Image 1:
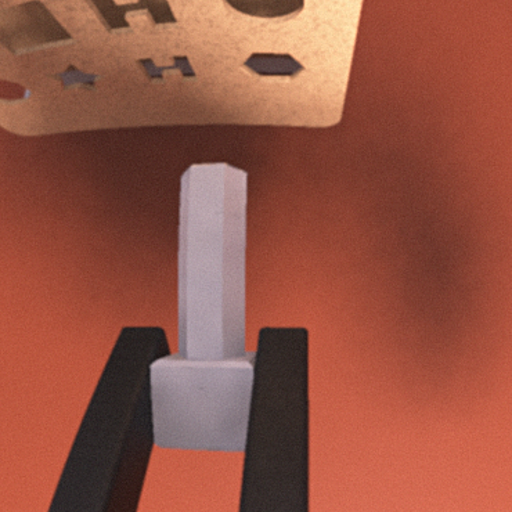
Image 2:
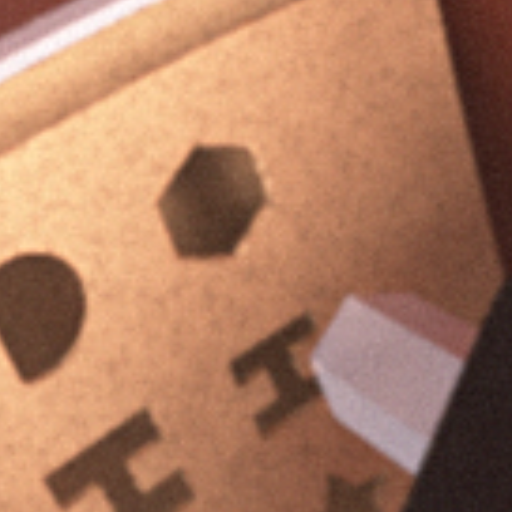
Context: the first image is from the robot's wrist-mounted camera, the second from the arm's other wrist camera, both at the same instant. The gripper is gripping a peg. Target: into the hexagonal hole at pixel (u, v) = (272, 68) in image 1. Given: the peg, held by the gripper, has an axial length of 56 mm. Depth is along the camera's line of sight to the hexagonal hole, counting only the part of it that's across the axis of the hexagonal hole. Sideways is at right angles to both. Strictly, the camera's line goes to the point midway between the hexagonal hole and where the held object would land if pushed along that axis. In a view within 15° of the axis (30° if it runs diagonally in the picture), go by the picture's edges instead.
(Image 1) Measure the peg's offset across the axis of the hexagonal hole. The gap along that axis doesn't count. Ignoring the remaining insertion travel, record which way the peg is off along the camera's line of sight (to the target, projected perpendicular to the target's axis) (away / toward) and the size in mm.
Away, 4 mm
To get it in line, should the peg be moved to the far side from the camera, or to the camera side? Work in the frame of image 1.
To the camera side, 4 mm.
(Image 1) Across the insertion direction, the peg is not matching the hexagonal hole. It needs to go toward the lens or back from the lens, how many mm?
Toward the lens, 4 mm.
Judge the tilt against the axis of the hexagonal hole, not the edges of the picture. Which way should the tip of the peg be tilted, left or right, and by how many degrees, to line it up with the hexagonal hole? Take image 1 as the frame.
Right, 3 degrees
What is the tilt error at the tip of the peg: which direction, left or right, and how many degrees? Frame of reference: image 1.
Left, 3°
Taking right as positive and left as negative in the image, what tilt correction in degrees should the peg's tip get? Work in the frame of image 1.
3°
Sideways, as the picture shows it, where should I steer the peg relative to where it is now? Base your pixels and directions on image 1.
Further right
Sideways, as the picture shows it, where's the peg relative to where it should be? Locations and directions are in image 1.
Too far left
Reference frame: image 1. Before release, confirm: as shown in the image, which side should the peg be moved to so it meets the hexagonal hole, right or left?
Right
